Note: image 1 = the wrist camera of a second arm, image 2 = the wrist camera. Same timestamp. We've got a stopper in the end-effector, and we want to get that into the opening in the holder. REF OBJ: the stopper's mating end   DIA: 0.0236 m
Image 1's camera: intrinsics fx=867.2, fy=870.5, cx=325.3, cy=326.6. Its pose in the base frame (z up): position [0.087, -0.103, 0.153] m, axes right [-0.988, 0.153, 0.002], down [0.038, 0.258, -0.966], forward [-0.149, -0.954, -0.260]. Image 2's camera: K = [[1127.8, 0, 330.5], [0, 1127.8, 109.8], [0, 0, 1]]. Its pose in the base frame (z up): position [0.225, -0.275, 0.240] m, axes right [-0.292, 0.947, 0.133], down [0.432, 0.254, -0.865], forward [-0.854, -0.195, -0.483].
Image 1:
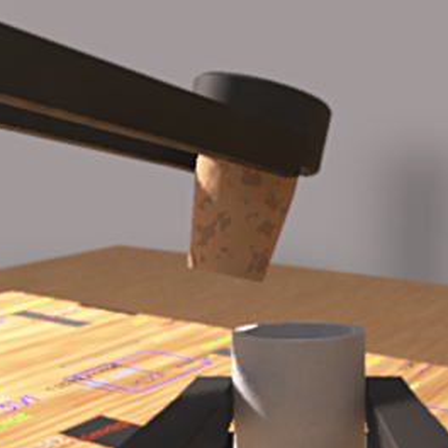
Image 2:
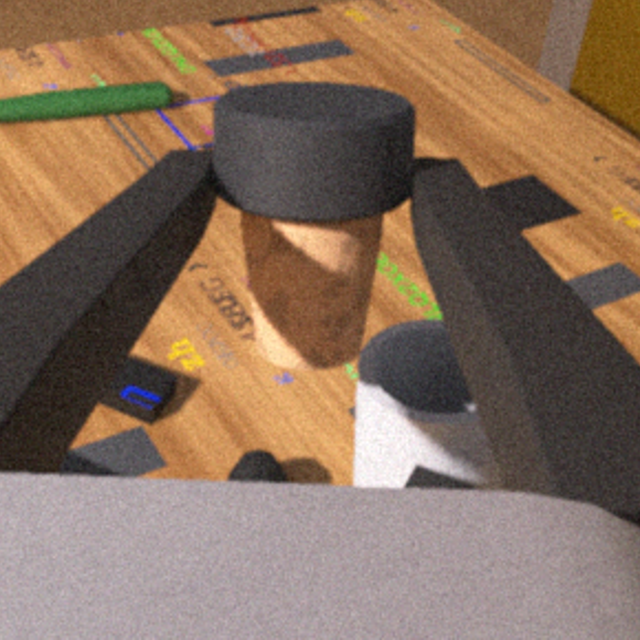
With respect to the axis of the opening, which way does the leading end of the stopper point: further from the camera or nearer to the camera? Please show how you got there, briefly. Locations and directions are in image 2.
If it were straight, the stopper would be seen about 51° from end-on
It's seen about 66° from end-on
Its tail end leans 66 - 51 = 15° further from the camera, so its leading end points nearer to the camera
So: Nearer
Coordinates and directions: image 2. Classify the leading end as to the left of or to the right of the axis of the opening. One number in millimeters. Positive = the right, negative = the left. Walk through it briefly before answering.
Leading end at (309, 347), opening at (437, 368)
Gap along the axis ≈ 11.0 mm
Pushed straight in, it lands at (308, 397)
Its miss has a component of 127.9 px to the left
Scale that way ≈ 5.61 px/mm
Offset = 127.9 / 5.61 = 22.8 mm
So: -22.8
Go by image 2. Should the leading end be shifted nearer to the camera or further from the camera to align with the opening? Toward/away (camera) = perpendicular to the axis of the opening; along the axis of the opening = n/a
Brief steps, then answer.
Image 2: leading end at (309, 347), opening at (437, 368)
Image 1: leading end at (225, 274), opening at (298, 330)
Let g be the gap along the axis, d the offset away from image 2's camera, and s the offset to the right in image 2
s ≈ -22.8 mm
In image 2 it looks 1.4 mm out along the axis: 0.77 g + 0.63 d + 0.04 s = 1.4
In image 1 it looks -17.0 mm across the axis (right is positive): 0.94 d + 0.35 s = -17.0
Solving: g = 10.9 mm, d = -9.6 mm
So: Further
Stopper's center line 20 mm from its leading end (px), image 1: (243, 191)
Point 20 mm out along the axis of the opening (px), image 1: (297, 238)
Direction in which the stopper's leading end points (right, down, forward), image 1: [-0.21, 0.98, 0.04]
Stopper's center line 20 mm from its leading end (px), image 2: (311, 235)
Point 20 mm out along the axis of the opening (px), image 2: (444, 277)
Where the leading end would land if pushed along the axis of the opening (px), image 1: (227, 321)
